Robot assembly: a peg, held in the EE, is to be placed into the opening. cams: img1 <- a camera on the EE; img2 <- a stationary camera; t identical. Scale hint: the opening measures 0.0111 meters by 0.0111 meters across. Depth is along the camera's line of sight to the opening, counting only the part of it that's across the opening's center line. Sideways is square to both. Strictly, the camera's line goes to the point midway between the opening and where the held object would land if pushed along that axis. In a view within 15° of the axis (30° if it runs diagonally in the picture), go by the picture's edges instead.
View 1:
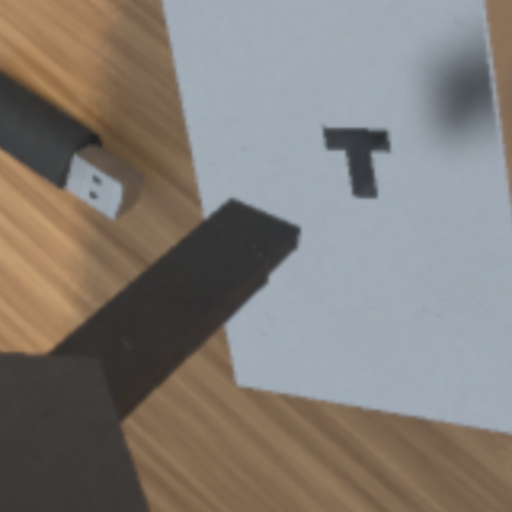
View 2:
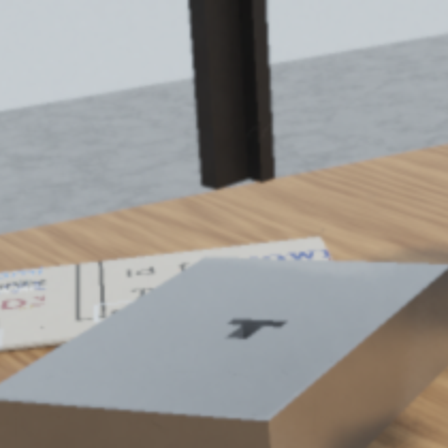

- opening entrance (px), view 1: (360, 163)
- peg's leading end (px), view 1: (261, 244)
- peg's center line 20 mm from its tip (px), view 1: (184, 314)
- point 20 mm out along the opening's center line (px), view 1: (287, 215)
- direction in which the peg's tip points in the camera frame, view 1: [0.58, -0.41, 0.71]
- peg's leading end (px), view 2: (231, 181)
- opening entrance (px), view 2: (248, 329)
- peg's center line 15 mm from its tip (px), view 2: (226, 93)
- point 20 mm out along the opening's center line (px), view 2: (238, 219)
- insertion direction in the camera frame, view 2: [0.09, 0.88, 0.46]
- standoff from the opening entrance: 27.0 mm
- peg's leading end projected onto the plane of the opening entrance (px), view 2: (245, 331)
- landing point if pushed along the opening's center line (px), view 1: (361, 172)

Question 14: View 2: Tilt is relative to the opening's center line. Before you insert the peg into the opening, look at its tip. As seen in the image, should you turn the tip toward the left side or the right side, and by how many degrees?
The right side, 1.7 degrees

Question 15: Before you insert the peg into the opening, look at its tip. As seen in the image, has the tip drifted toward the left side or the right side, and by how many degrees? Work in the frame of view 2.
The left side, 1.7 degrees

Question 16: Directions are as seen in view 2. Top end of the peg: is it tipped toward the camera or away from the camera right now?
toward

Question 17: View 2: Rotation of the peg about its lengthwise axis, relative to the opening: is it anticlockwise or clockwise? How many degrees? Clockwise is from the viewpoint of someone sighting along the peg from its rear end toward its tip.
21.6° clockwise

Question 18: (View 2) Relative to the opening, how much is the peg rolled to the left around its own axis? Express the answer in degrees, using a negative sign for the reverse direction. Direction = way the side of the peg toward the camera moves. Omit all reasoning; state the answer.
21.6

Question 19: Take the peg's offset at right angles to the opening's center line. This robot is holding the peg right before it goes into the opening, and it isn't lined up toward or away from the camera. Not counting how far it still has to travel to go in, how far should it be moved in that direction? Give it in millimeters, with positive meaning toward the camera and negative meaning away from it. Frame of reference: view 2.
-1.2 mm

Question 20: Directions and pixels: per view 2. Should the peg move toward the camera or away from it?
away
